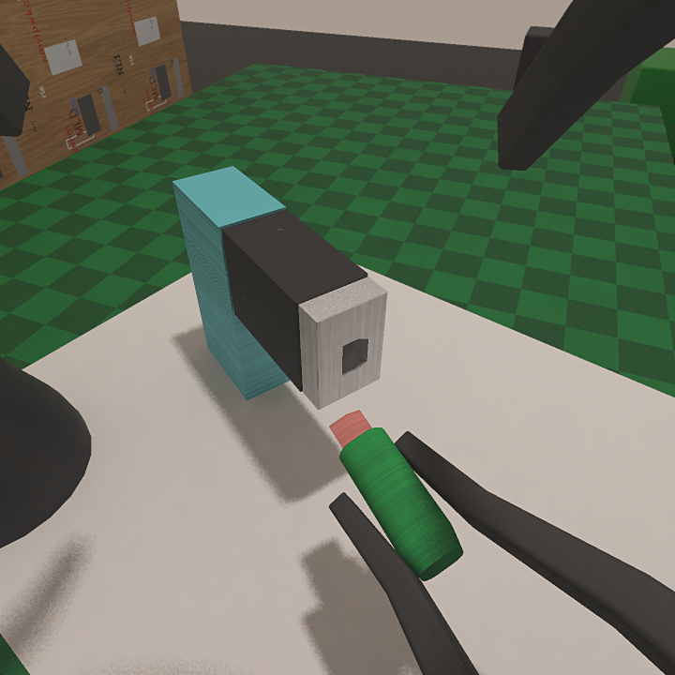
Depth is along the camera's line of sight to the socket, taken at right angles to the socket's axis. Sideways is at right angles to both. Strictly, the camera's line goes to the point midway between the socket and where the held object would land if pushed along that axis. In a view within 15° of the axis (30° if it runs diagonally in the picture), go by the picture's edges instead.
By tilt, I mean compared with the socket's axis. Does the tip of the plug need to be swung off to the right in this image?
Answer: No.
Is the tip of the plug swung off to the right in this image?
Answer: Yes.
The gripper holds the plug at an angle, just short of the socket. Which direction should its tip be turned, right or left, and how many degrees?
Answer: Left, 7 degrees
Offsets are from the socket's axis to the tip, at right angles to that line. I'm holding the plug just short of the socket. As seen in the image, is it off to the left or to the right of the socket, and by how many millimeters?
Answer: To the left, 16.6 mm
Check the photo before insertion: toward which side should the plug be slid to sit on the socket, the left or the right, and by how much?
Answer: The right, 16.6 mm
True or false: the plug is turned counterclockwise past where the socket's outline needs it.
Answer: True
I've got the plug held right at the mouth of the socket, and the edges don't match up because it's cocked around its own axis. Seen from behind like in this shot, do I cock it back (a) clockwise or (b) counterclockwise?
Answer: a
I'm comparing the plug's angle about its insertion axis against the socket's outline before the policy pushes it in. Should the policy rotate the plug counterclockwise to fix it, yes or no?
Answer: No.
